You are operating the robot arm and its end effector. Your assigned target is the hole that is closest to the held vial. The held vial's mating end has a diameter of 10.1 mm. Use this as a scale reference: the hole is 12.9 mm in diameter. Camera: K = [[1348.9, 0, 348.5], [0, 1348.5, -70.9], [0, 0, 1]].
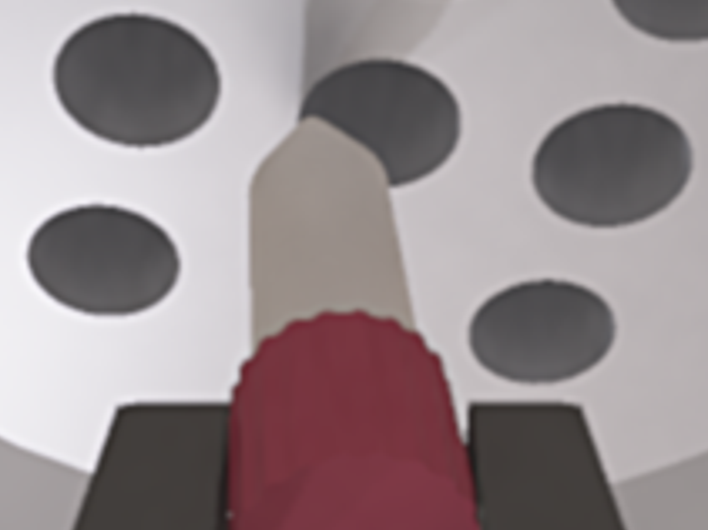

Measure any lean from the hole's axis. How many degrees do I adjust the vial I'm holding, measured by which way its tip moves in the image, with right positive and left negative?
4°
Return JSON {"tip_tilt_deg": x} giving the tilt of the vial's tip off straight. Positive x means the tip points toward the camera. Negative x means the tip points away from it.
{"tip_tilt_deg": -9}
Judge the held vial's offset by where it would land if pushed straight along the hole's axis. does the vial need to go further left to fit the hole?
no
